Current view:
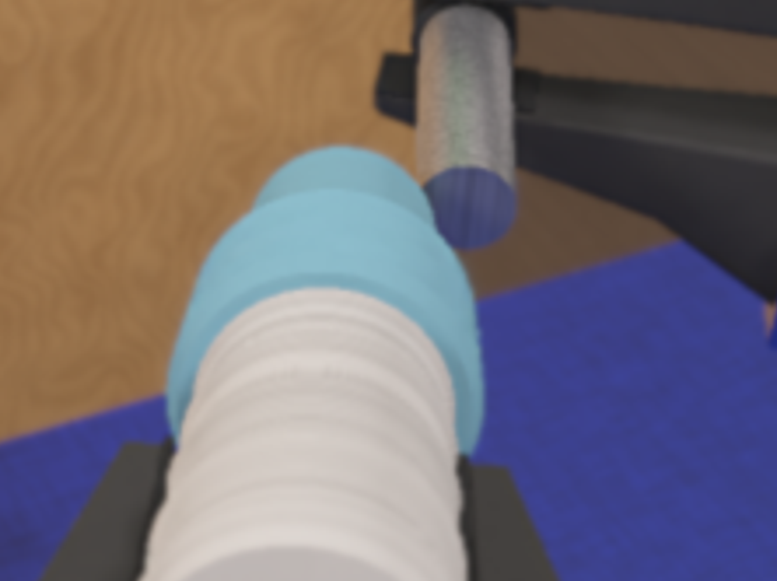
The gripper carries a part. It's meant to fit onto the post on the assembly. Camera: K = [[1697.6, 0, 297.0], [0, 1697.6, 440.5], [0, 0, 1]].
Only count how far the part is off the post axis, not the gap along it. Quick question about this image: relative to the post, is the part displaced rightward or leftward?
It's displaced leftward.
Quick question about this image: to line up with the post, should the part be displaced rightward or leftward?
It should be displaced rightward.
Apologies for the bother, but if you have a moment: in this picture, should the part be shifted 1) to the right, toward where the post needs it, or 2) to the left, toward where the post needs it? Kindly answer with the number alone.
1
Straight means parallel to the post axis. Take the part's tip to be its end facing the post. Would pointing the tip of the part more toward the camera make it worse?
No
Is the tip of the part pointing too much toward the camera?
No
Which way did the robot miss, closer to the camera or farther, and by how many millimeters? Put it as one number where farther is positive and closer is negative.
+1.9 mm
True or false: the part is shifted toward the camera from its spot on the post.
False
